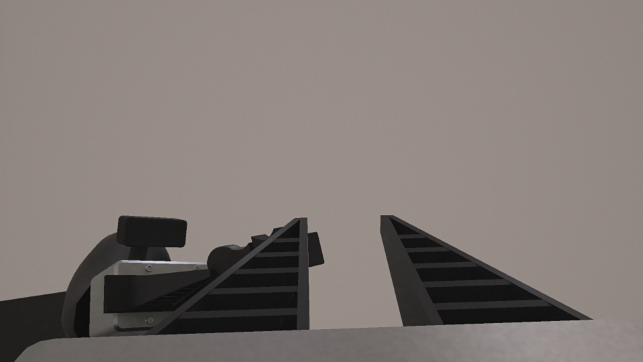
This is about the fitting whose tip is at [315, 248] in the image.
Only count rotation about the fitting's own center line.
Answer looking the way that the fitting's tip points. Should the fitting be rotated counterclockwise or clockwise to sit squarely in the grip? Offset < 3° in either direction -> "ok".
counterclockwise
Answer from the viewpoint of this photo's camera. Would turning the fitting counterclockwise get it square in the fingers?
no
